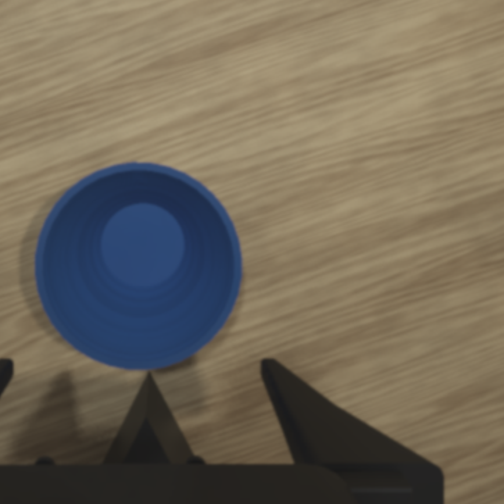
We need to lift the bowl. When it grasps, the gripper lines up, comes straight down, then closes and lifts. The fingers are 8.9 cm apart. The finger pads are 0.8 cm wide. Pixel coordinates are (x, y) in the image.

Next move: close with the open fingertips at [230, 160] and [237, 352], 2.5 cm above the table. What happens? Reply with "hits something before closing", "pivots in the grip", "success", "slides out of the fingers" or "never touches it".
slides out of the fingers
